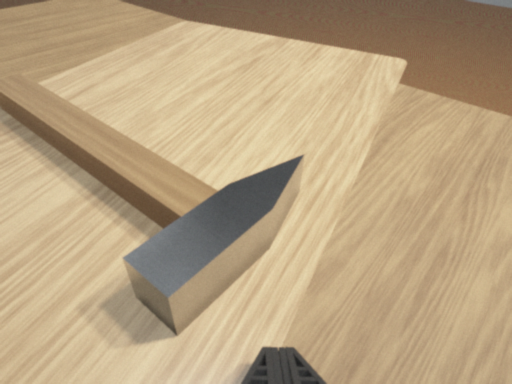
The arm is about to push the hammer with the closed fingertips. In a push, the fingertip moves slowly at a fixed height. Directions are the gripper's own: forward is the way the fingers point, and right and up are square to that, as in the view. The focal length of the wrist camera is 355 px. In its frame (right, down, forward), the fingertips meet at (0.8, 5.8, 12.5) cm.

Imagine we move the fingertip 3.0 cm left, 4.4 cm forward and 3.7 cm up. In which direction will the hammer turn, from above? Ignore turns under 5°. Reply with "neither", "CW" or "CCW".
neither

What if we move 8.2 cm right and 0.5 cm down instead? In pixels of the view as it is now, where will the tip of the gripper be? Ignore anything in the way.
(510, 375)

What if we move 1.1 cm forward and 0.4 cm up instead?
(276, 332)
